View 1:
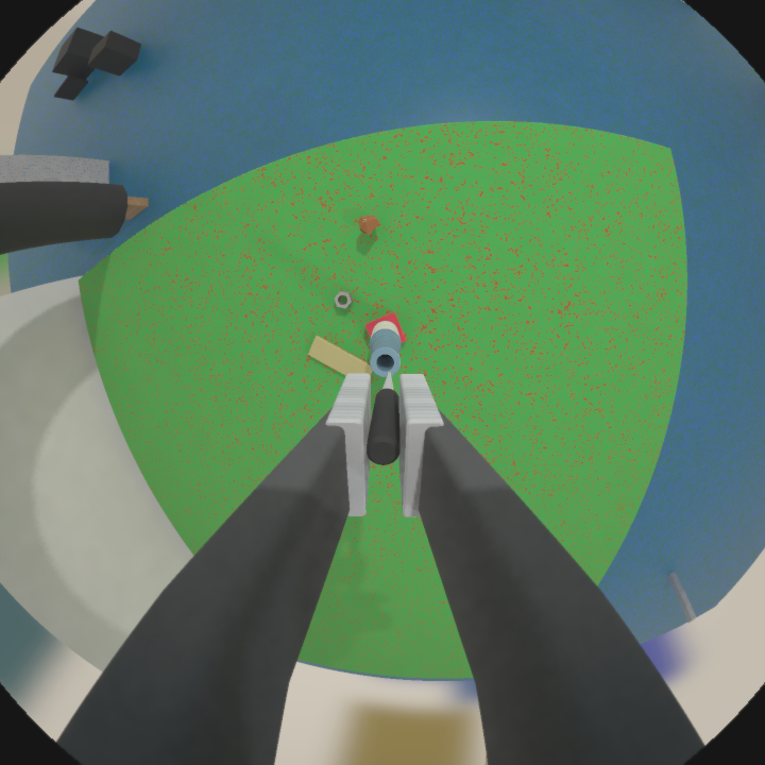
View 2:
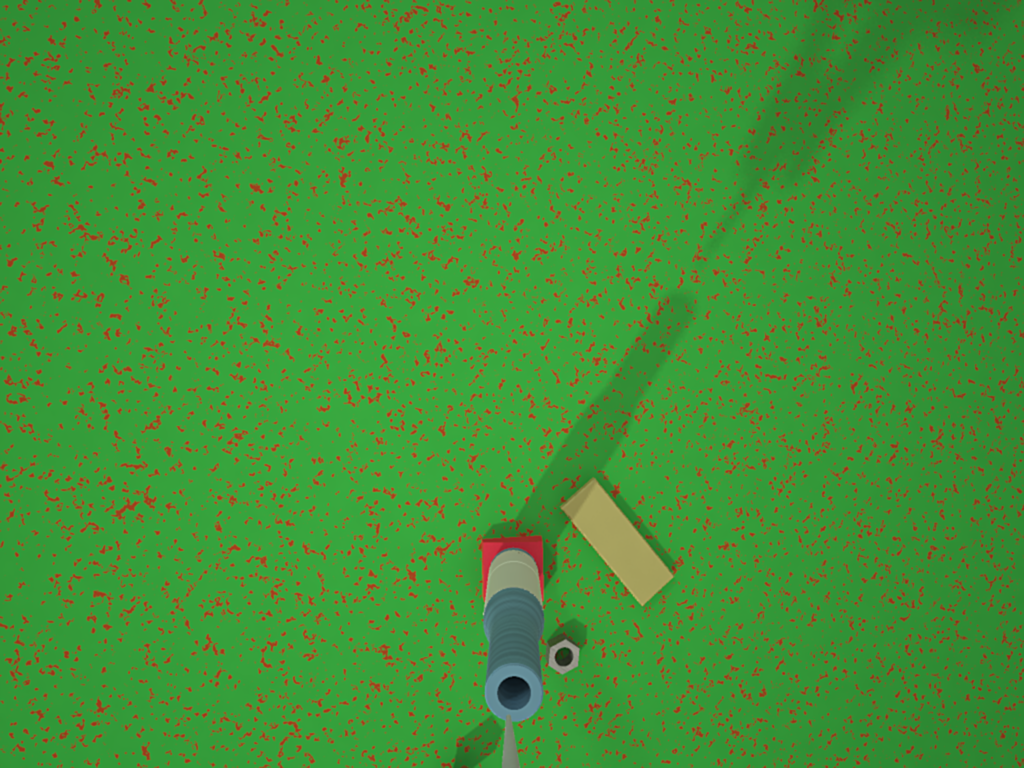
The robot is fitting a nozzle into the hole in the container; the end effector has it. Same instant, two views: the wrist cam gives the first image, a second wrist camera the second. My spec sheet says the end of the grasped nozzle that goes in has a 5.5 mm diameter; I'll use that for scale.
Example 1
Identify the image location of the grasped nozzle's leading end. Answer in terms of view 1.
[389, 373]
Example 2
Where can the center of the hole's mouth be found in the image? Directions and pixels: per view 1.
[385, 362]
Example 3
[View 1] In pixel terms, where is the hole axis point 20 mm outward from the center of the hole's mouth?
[385, 374]
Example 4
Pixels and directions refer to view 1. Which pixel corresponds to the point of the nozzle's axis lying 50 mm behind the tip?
[385, 421]
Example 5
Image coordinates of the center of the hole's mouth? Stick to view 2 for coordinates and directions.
[514, 693]
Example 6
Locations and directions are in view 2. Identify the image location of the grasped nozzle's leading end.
[508, 716]
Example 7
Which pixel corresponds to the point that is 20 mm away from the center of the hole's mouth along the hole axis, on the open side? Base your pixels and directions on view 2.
[514, 740]
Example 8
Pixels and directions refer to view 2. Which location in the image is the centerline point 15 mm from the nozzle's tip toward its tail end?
[510, 758]
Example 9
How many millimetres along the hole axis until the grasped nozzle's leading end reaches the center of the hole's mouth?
14 mm
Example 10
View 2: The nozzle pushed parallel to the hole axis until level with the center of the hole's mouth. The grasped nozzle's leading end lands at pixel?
[508, 686]
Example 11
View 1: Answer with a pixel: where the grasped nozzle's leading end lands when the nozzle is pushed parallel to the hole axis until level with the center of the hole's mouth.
[389, 365]
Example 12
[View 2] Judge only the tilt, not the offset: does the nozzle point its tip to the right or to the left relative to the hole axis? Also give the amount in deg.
Left, 2°
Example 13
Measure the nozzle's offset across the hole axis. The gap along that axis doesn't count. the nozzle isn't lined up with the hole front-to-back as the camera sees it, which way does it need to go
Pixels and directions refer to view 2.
back, away from the camera
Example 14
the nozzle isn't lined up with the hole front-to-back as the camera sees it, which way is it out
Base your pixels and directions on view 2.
forward, toward the camera
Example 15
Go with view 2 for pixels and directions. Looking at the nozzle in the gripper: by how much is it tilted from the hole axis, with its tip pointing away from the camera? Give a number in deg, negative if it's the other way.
-1
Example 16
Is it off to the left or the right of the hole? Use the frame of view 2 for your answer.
left
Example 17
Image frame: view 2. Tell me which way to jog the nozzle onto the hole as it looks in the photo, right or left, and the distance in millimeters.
Right, 1 millimeter
